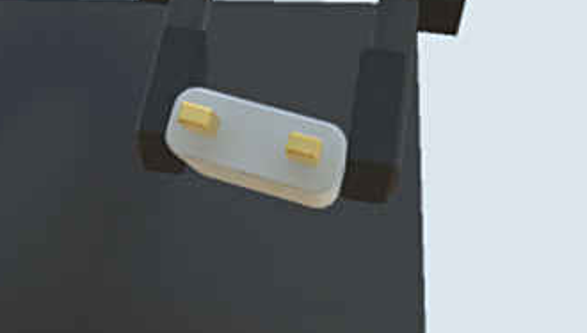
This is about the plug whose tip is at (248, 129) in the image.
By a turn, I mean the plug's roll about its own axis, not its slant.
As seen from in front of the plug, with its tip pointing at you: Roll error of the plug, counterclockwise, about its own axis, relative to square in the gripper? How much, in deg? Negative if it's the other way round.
-8.2

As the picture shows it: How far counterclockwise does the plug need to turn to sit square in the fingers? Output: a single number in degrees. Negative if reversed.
8.2
